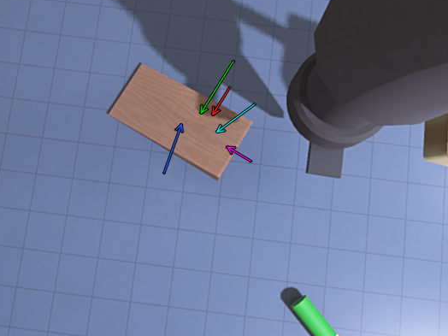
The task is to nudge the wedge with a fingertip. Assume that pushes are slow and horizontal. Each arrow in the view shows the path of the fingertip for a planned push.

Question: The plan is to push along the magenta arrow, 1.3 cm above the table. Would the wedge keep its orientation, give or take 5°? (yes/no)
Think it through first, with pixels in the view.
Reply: The push goes from (250, 161) to (227, 147).
In the view, it goes mostly left.
The center of mass is at (193, 128).
The push's line passes through the center of mass.
Pushing left, through the center of mass, slides it with almost no turn.
Answer: yes
